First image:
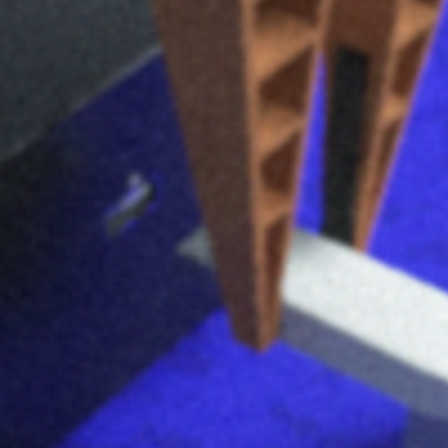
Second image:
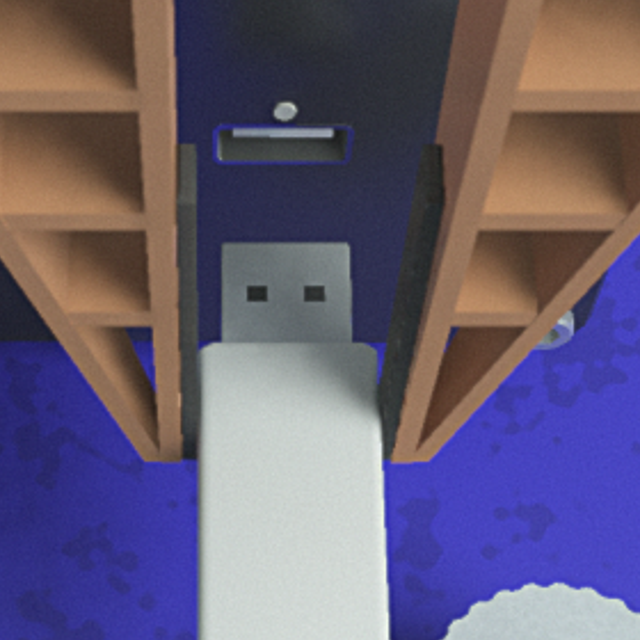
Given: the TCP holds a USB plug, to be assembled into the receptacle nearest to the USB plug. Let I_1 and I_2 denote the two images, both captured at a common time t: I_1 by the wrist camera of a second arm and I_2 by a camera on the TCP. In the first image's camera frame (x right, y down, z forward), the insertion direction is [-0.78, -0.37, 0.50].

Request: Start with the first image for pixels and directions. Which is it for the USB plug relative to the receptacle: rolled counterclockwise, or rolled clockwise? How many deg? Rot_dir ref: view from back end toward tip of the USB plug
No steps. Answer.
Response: 0°
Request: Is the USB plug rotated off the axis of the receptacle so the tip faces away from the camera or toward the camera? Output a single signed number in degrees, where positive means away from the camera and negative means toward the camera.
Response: 0
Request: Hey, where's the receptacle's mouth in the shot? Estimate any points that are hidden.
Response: [132, 208]
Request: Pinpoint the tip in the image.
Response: [199, 240]
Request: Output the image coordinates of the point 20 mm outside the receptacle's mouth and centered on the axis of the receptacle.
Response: [238, 260]
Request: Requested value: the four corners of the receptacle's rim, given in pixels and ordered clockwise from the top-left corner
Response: [107, 214], [157, 176], [156, 202], [106, 240]
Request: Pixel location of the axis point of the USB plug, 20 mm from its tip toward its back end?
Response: [310, 294]
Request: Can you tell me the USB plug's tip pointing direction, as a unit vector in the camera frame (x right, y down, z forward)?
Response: [-0.79, -0.37, 0.49]
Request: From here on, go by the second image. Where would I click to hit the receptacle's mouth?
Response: [282, 144]
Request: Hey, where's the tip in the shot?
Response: [284, 255]
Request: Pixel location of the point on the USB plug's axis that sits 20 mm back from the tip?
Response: [287, 442]
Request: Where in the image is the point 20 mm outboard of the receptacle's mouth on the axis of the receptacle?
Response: [284, 322]
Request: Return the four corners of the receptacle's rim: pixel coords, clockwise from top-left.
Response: [218, 128], [348, 128], [344, 161], [218, 160]
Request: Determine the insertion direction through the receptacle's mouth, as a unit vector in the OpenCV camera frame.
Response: [0.01, -0.93, 0.36]
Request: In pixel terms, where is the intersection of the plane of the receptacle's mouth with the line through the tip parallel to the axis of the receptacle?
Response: [282, 144]
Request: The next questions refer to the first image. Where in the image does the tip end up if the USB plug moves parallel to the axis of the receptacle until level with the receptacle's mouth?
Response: [132, 207]
